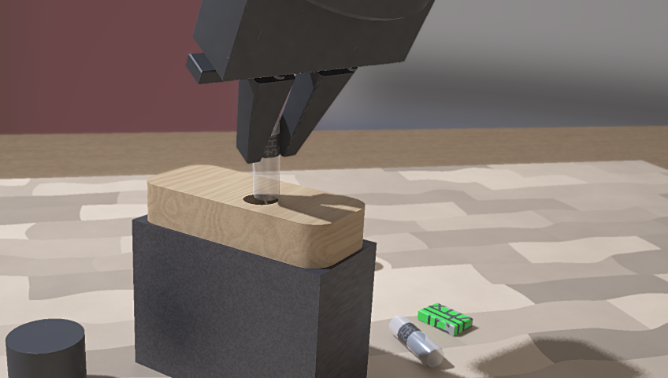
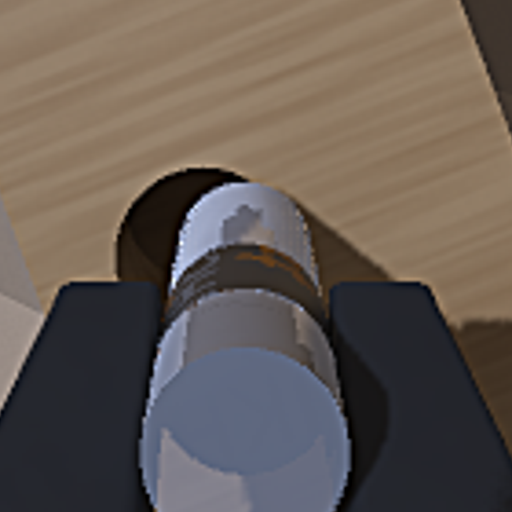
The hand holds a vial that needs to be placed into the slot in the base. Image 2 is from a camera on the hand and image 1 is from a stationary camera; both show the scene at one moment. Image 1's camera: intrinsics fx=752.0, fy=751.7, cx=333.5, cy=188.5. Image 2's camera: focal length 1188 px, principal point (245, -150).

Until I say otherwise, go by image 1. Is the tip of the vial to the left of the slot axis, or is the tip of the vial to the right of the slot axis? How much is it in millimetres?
Right, 3 mm
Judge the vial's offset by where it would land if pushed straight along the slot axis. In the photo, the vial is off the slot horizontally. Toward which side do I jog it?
The left side
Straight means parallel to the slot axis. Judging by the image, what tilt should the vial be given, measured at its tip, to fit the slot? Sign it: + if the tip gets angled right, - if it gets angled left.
-2°
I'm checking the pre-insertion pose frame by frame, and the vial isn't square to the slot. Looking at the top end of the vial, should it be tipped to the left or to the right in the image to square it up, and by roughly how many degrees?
To the right, about 2°
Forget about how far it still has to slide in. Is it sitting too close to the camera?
No
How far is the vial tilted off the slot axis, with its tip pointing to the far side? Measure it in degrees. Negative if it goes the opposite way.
1
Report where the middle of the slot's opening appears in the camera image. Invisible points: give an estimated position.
(260, 199)
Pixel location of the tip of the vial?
(266, 196)
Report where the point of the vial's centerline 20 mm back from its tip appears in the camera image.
(266, 152)
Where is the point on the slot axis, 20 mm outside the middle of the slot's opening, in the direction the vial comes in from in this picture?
(261, 154)
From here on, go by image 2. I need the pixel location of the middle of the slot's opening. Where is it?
(202, 255)
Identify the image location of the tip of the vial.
(245, 245)
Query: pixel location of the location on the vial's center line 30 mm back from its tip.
(245, 390)
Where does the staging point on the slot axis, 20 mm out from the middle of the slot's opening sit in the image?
(205, 343)
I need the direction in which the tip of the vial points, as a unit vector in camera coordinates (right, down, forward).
[0.00, 0.04, 1.00]
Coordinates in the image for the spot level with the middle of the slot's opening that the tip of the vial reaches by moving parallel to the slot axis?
(244, 244)
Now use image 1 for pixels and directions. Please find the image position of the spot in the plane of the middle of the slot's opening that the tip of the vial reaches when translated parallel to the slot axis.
(266, 197)
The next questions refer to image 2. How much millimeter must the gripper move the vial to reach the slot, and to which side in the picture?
4 mm to the left
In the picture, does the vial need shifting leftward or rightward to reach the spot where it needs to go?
It needs shifting leftward.
